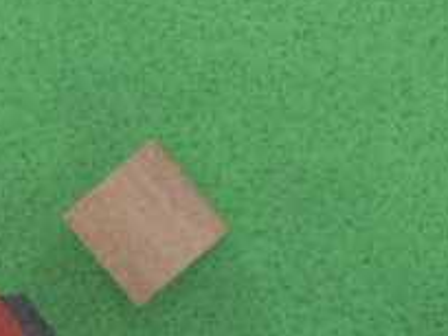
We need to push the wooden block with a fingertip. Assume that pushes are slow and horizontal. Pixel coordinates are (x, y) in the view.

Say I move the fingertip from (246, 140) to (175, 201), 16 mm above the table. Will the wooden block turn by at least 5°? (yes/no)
no
